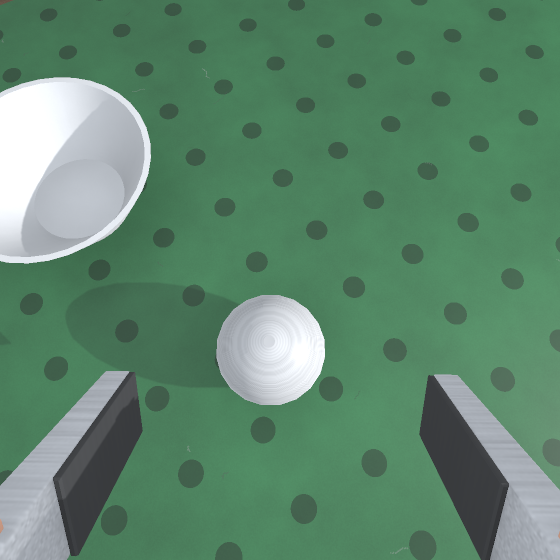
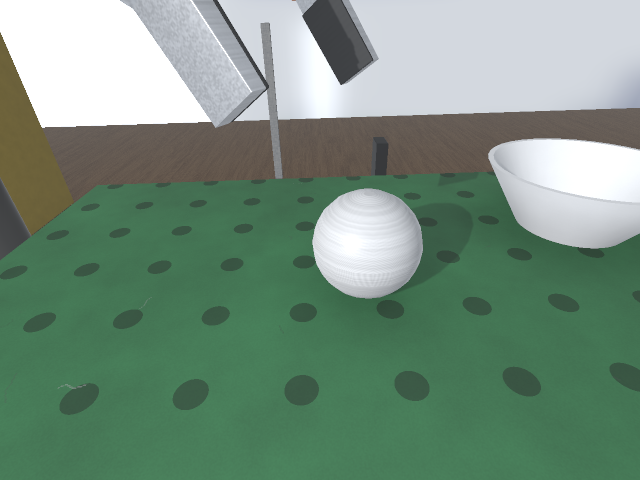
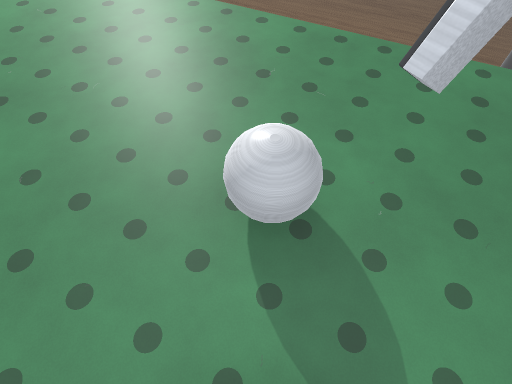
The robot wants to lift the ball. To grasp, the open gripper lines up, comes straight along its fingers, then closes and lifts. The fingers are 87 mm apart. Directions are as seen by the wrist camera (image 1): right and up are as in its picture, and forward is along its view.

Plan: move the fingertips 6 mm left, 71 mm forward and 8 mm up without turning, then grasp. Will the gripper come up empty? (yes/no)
no

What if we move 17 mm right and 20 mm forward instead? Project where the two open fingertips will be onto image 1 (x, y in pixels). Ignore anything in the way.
[206, 383] and [448, 386]

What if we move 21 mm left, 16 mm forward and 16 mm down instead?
[96, 432] and [344, 435]

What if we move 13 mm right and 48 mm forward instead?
[210, 365] and [409, 367]

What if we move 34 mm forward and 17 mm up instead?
[172, 329] and [389, 332]

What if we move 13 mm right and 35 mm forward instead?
[204, 373] and [421, 375]

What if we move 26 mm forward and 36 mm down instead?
[165, 475] and [396, 478]

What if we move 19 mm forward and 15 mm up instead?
[159, 343] and [402, 346]

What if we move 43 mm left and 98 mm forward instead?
[129, 345] and [281, 347]
